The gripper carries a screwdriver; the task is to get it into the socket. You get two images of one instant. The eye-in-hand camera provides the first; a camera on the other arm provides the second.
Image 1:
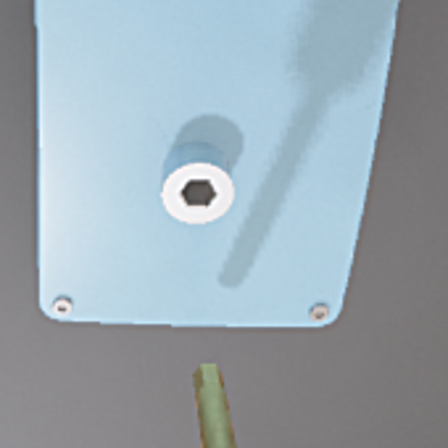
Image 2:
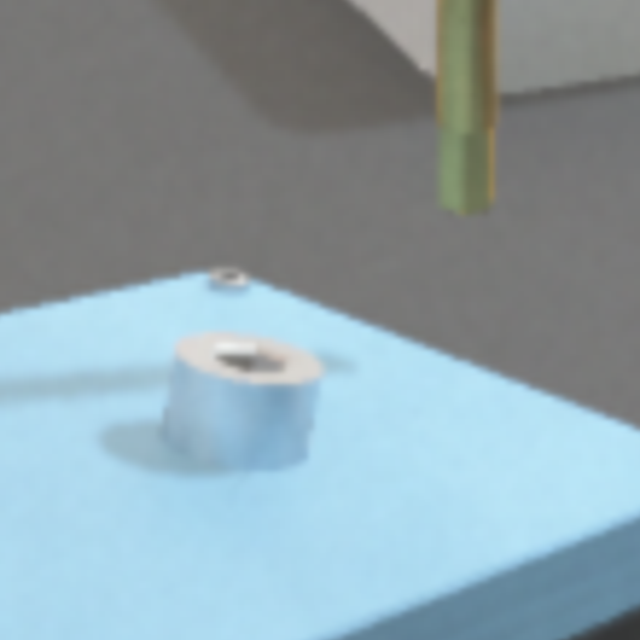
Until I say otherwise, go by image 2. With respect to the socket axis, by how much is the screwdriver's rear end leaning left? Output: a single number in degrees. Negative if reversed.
9.6
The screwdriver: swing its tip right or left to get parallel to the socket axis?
Left
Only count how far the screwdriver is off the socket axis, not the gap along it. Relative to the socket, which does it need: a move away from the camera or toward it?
toward
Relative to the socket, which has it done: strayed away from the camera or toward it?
away
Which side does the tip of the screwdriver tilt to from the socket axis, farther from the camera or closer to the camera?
Farther
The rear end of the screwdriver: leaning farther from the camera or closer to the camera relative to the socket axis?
Closer
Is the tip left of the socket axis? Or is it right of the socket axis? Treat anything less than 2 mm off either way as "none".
Right
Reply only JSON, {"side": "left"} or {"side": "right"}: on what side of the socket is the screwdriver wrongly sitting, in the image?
{"side": "right"}
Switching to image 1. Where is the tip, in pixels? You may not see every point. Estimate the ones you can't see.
[207, 374]
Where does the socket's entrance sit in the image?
[198, 194]
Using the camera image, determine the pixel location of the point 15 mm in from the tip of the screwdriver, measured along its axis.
[212, 408]
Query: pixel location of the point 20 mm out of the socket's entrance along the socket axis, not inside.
[203, 254]
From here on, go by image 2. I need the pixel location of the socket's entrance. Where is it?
[249, 357]
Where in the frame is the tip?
[466, 203]
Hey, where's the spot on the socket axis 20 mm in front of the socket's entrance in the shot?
[284, 157]
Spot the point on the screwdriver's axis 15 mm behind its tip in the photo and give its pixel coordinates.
[467, 78]
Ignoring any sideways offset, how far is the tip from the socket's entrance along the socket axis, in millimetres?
9 mm
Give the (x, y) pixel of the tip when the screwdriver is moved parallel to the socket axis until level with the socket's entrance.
[452, 281]
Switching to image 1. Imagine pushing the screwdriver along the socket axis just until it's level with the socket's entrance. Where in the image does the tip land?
[205, 347]
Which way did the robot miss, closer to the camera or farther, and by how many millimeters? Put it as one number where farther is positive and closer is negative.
+42 mm
